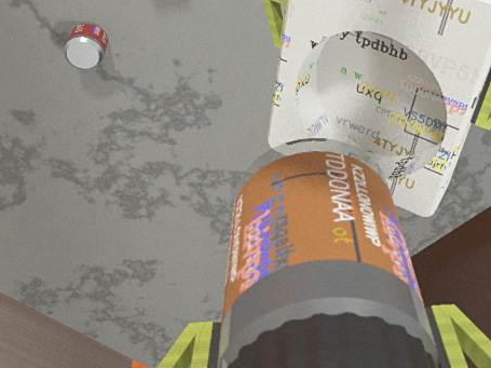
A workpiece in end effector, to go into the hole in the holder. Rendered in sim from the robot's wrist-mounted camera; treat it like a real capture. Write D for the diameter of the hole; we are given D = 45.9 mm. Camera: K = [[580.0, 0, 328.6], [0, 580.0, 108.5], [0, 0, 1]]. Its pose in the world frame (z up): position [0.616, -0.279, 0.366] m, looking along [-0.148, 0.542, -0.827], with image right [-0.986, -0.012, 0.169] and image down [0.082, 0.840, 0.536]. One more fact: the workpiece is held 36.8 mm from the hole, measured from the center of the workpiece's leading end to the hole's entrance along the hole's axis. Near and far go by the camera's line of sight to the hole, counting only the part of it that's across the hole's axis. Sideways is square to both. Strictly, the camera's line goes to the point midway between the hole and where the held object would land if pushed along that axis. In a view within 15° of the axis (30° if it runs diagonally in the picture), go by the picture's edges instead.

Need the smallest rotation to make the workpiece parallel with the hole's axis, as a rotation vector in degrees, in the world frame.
[1, 30, 2]

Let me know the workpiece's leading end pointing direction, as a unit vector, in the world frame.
[-0.09, 0.08, -0.99]

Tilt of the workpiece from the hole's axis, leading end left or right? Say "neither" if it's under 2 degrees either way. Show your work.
Leading end at [312, 199]
30 mm back along its center line: [321, 295]
If it were straight, that would be at [242, 282]
The difference has a component of 66.6 px right
At about 5.22 px/mm, that's 66.6 / 5.22 = 12.8 mm
Its tail end leans asin(12.8 / 30) = 25° that way, so its leading end points left
So: Left

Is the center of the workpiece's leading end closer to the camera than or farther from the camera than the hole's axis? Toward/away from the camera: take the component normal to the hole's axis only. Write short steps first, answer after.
Leading end at [312, 199], hole at [367, 108]
Gap along the axis ≈ 36.8 mm
Pushed straight in, it lands at [370, 130]
Its miss has a component of 14.6 px farther from the camera
Scale that way ≈ 2.89 px/mm
Offset = 14.6 / 2.89 = 5.1 mm
So: Farther

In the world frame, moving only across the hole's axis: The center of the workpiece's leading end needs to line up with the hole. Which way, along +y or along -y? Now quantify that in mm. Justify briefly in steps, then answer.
Move right ≈ -4.7 mm, along [-0.68, 0.51, 0.53]
Move farther from the camera ≈ -5.0 mm, along [0.46, 0.86, -0.24]
y: -4.7 × 0.51 + -5.0 × 0.86 = -6.7 mm
So: -y, 6.7 mm

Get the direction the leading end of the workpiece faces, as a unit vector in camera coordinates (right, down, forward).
[-0.08, -0.47, 0.88]
